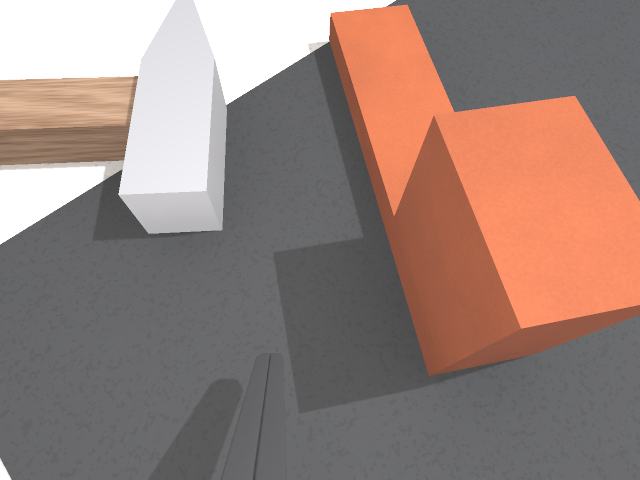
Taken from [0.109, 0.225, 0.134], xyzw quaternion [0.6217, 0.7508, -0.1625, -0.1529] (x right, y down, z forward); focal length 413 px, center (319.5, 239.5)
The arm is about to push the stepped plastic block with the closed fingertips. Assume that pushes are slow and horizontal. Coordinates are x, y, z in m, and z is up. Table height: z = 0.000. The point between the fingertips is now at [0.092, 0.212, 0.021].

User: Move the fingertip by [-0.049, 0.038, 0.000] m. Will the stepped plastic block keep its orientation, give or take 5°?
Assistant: Yes.

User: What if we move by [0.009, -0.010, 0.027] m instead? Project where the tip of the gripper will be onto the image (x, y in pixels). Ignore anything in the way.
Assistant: [201, 368]

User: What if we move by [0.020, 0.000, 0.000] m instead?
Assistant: [252, 440]

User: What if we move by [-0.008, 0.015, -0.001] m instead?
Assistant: [331, 341]

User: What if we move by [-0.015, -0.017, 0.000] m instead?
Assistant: [225, 293]
